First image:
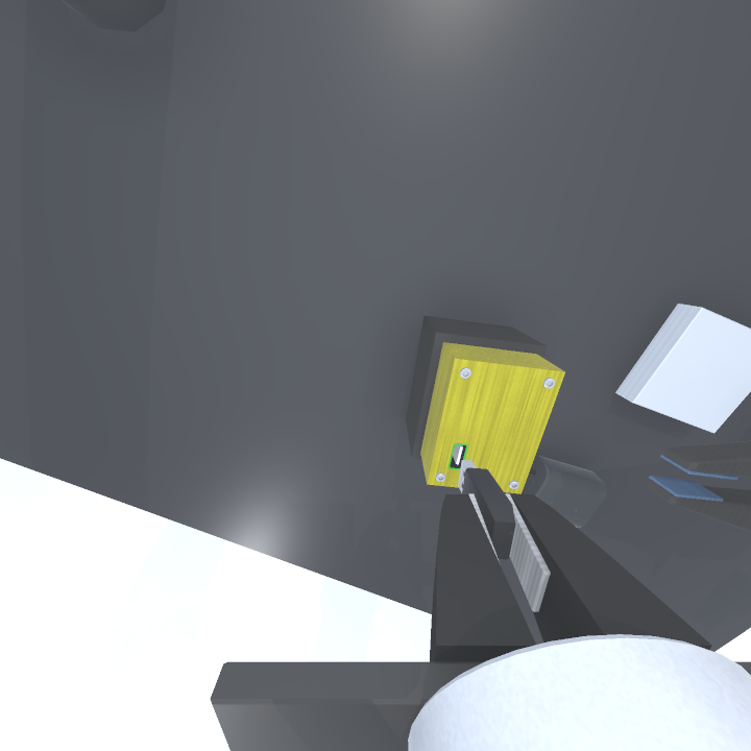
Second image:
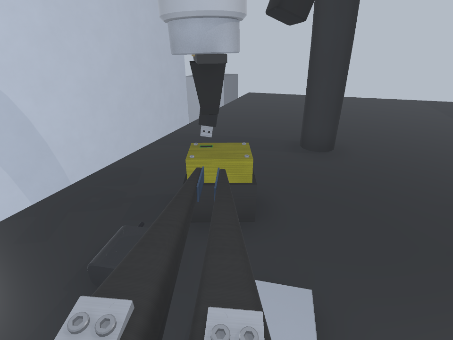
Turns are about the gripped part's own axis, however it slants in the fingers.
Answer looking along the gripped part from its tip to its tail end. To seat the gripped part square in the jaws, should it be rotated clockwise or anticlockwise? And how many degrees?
clockwise, 5°
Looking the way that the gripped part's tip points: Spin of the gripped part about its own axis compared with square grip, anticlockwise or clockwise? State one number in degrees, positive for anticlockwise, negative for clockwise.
-5
